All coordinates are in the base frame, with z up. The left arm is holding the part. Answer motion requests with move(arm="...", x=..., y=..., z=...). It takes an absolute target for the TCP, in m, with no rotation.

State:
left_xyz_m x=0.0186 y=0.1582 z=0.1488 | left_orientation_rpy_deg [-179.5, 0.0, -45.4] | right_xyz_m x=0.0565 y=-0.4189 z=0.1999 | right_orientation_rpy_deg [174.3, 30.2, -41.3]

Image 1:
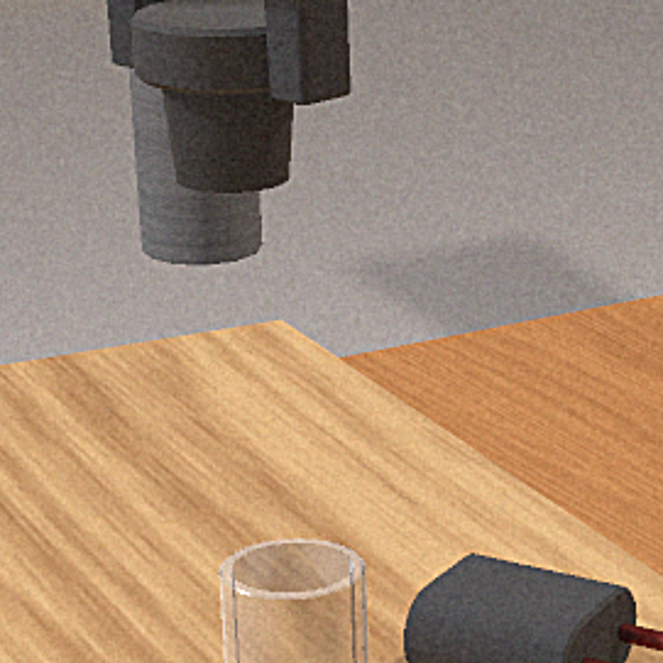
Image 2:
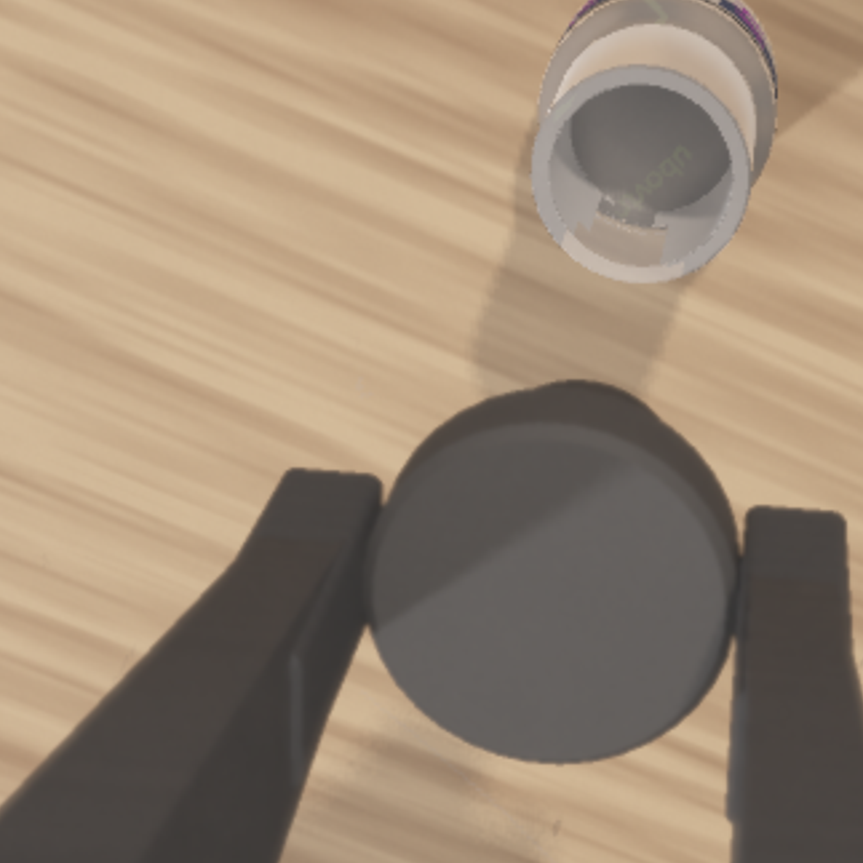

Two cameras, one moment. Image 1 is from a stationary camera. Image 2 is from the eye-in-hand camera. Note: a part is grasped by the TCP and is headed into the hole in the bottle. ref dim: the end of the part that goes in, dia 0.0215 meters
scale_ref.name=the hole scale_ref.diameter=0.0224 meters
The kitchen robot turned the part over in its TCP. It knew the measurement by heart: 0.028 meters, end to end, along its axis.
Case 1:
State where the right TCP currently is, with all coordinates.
x=0.0565 y=-0.4189 z=0.1999
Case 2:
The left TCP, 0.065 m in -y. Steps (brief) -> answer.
Now at x=0.0186 y=0.1582 z=0.1488
Move by x=0.0000 y=-0.0650 z=0.0000
x: 0.0186 + 0.0000 = 0.0186
y: 0.1582 - 0.0650 = 0.0932
z: 0.1488 + 0.0000 = 0.1488
So: move(arm="left", x=0.0186, y=0.0932, z=0.1488)
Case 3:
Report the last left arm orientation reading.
[-179.5, 0.0, -45.4]
